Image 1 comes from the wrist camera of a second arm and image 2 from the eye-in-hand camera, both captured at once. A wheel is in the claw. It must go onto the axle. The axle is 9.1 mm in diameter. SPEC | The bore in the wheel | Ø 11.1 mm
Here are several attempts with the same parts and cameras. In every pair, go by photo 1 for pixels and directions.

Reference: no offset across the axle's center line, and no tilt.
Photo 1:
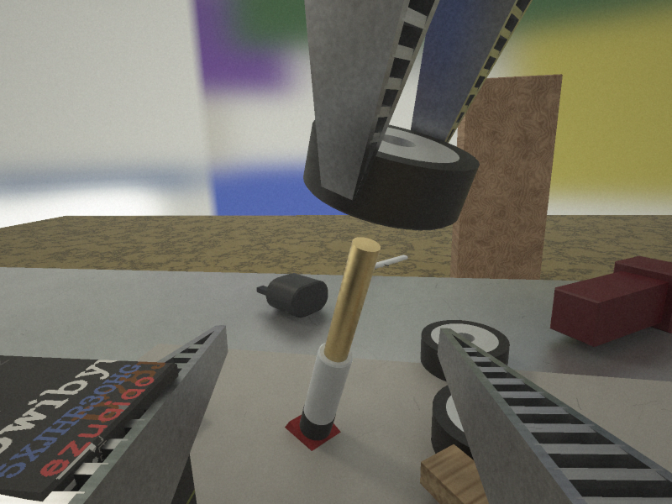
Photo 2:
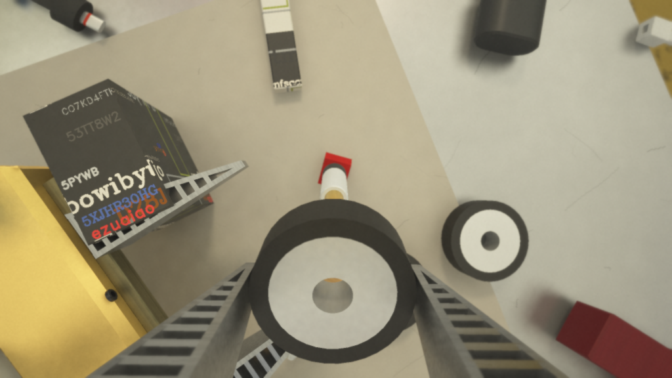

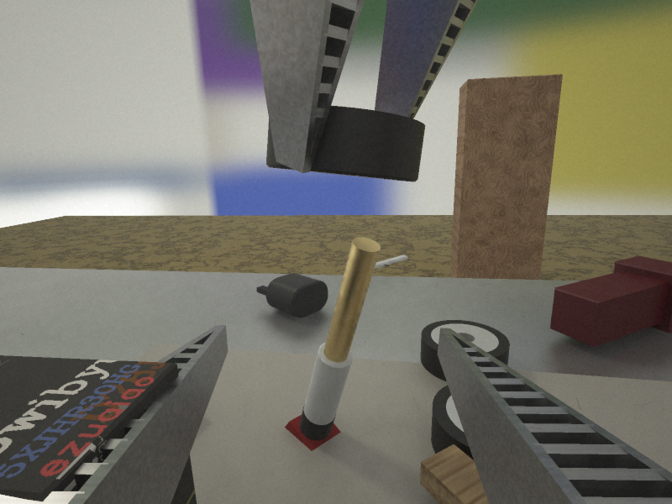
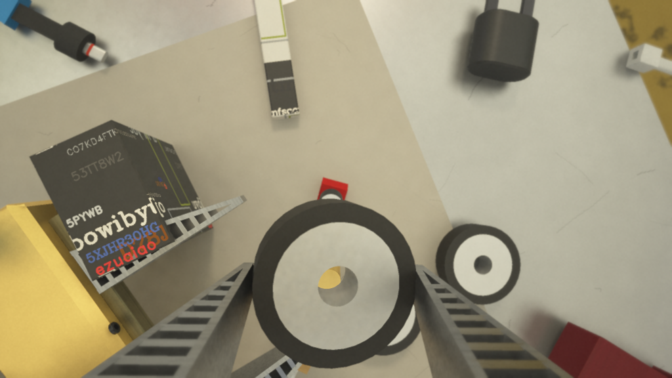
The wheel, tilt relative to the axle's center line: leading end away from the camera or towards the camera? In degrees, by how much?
towards, 17°
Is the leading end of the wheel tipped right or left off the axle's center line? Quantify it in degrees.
right, 8°
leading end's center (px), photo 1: [341, 174]
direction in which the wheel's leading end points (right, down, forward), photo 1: [-0.10, 0.98, 0.20]
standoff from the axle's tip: 17.7 mm
